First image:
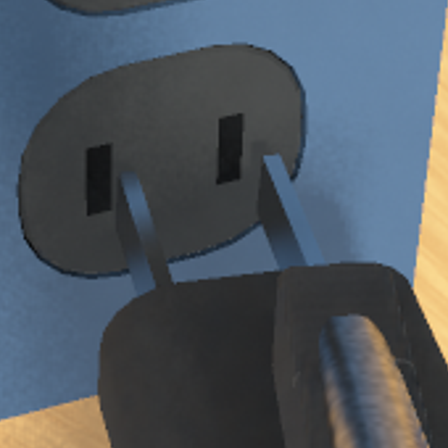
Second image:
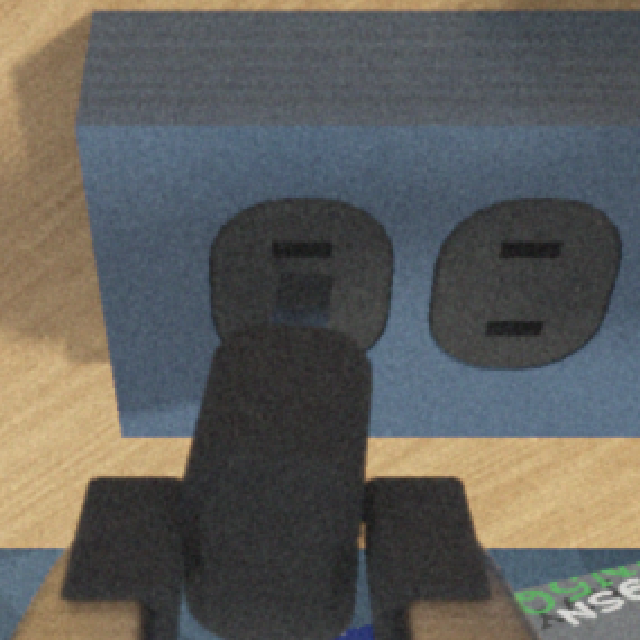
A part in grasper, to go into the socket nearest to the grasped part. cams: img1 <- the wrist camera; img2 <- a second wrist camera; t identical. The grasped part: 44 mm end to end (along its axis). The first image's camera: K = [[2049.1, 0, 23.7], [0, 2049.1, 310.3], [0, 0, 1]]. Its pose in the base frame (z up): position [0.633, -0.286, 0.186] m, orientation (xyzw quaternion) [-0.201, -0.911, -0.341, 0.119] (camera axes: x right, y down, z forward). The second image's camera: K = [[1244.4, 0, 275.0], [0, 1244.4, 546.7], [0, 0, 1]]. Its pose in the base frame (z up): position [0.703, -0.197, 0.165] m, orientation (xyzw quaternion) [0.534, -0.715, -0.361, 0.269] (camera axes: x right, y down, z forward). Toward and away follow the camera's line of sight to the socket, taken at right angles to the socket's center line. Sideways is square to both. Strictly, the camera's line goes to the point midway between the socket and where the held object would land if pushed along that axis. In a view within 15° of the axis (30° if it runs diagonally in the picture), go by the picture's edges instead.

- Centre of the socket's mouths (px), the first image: (165, 164)
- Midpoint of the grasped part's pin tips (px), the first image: (195, 188)
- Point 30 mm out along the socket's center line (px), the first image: (320, 364)
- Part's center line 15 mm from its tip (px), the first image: (239, 306)
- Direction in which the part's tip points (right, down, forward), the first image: [-0.18, -0.68, 0.71]
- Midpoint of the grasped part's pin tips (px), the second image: (306, 323)
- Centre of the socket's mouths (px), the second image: (300, 290)
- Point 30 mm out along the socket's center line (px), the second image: (304, 477)
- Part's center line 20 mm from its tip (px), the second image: (290, 423)
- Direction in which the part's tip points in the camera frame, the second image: [0.10, -0.68, 0.73]
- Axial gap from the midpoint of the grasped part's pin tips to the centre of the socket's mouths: 5.2 mm
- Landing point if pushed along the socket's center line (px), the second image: (305, 293)
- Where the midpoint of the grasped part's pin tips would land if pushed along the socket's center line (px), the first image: (171, 157)
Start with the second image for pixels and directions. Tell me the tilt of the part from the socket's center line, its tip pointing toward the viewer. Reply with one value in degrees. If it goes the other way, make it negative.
-11
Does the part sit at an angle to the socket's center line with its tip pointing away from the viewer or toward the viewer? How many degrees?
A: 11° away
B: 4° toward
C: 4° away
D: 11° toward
A
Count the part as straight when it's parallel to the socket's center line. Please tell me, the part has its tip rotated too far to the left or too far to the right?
Too far to the right.
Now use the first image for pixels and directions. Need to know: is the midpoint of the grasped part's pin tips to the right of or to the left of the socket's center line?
Right
